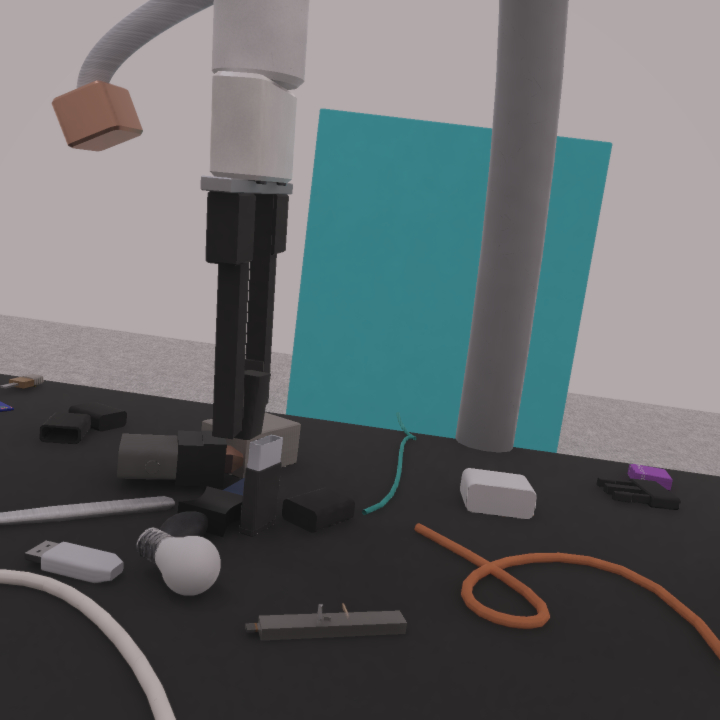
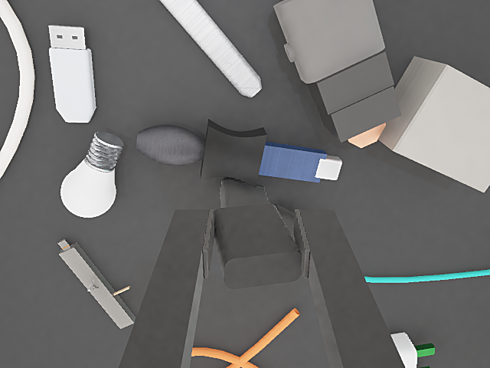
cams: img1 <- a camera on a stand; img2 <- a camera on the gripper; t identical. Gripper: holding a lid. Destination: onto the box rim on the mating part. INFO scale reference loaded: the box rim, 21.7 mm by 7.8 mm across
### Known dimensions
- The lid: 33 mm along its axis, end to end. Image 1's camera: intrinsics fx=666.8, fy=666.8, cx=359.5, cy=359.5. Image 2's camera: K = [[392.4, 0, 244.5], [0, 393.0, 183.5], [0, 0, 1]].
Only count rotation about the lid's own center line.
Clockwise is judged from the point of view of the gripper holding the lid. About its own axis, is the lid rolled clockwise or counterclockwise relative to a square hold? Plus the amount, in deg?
0°
